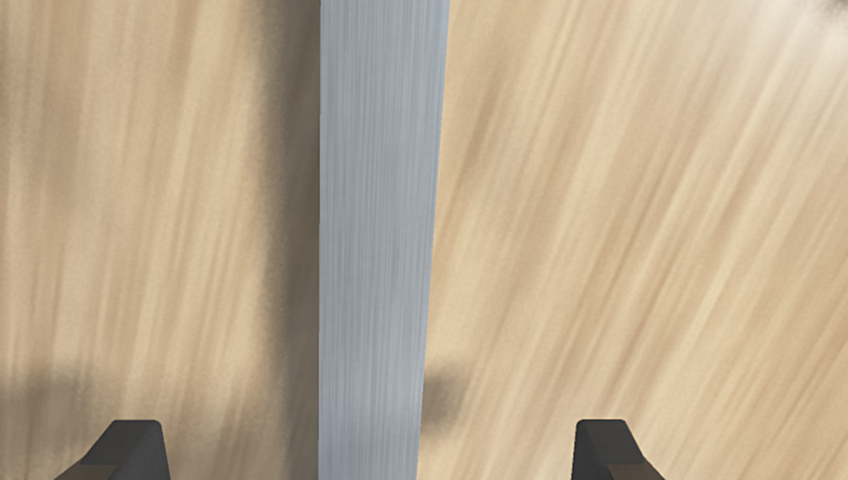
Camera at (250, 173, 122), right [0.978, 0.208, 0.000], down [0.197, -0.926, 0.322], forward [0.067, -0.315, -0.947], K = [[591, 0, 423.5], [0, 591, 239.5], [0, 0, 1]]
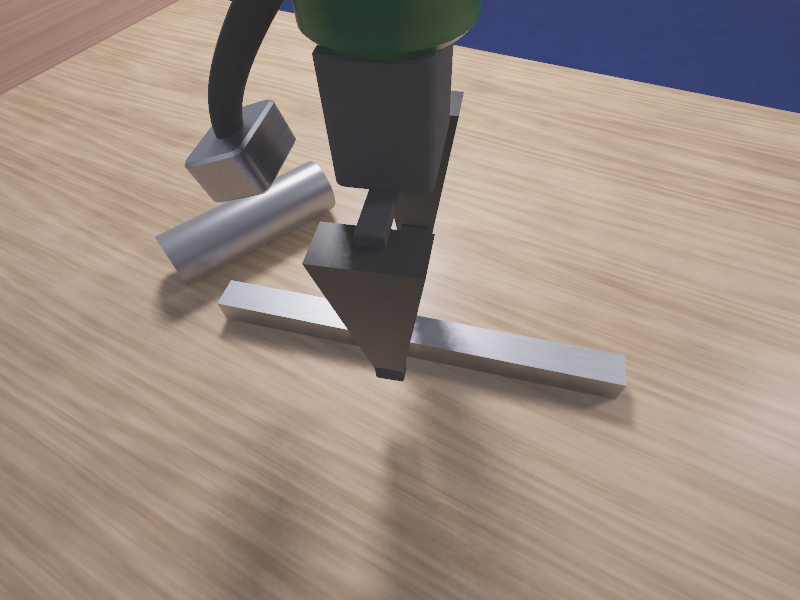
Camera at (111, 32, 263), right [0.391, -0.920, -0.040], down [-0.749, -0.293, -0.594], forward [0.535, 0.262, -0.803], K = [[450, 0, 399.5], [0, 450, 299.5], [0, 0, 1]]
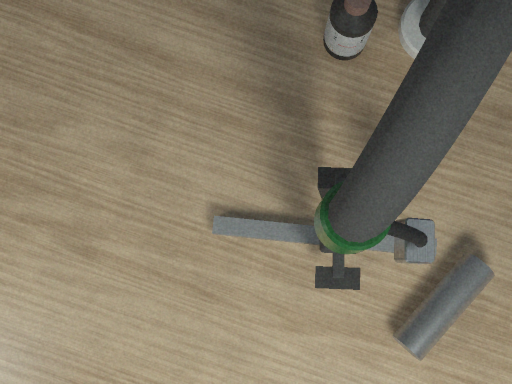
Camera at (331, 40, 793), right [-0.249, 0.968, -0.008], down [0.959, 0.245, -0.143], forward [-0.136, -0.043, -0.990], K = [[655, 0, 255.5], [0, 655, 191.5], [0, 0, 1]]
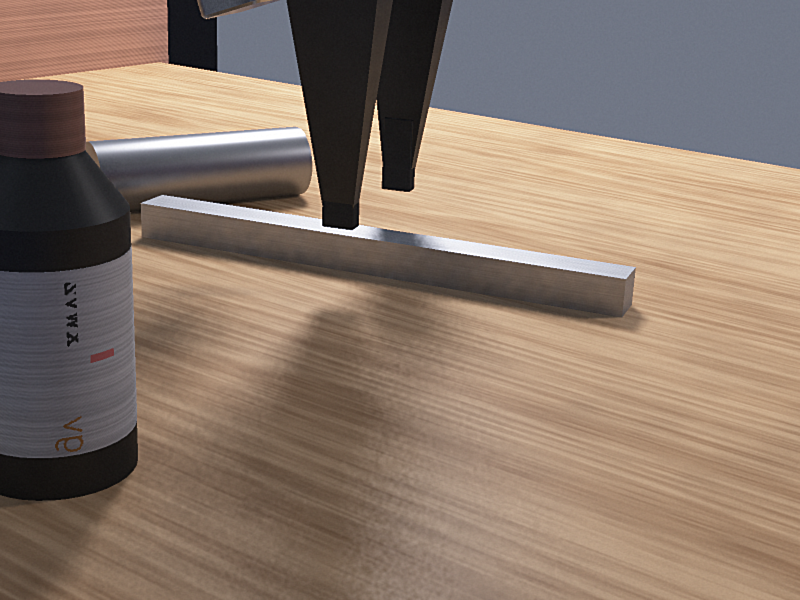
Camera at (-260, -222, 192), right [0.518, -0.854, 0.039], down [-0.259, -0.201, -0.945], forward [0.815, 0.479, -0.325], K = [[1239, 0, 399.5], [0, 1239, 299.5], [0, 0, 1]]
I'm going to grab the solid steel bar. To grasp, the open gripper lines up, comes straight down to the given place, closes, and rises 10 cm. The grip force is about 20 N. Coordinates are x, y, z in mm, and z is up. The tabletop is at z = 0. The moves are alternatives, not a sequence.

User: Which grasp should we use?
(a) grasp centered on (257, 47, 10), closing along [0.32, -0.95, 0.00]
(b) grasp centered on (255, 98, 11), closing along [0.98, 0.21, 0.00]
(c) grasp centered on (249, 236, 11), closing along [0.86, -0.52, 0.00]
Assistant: (b)
